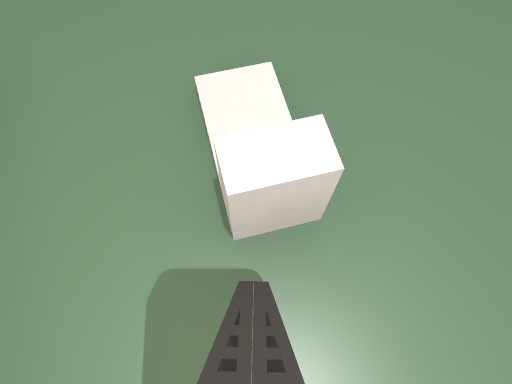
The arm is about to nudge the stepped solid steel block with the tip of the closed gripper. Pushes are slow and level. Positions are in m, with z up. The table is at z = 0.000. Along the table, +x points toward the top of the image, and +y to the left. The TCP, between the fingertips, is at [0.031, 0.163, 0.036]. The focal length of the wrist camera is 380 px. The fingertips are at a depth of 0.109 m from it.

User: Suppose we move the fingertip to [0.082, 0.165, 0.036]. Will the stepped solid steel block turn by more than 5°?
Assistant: Yes

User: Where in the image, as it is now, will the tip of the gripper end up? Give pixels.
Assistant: [247, 139]
